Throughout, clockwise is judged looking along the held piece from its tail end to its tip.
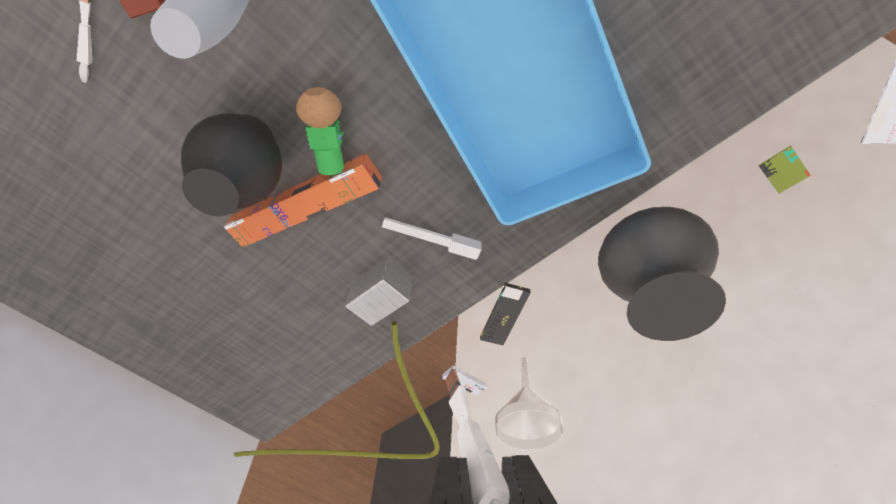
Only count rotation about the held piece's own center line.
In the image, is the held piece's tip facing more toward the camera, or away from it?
away

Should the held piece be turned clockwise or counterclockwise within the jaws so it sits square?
counterclockwise
